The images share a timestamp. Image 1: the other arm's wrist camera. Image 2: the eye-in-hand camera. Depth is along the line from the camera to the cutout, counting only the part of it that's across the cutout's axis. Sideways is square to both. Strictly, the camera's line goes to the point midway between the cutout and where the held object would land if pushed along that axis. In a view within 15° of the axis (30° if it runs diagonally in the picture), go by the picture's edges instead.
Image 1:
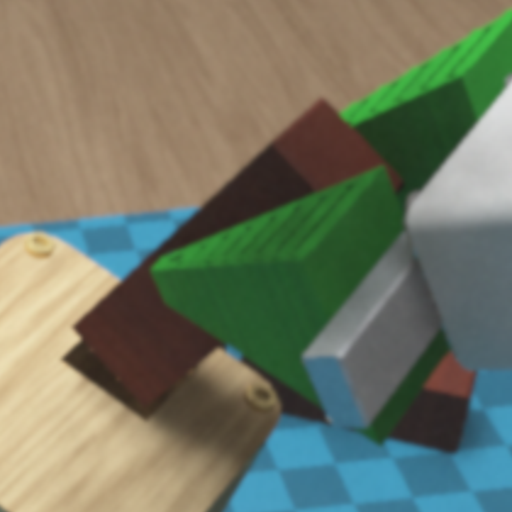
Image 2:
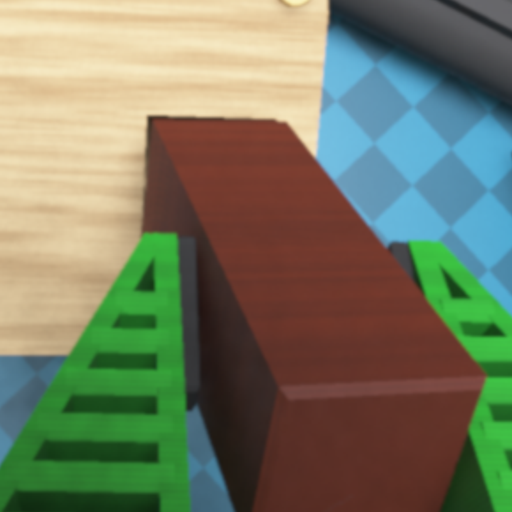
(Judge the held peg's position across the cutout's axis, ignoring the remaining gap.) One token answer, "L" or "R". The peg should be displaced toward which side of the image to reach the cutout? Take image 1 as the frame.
R
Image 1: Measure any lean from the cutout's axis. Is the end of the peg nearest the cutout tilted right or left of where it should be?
left
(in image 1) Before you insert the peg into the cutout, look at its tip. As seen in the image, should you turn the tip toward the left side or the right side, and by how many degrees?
The right side, 17.8 degrees
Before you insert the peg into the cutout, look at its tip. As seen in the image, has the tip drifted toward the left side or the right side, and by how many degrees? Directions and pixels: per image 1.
The left side, 17.8 degrees
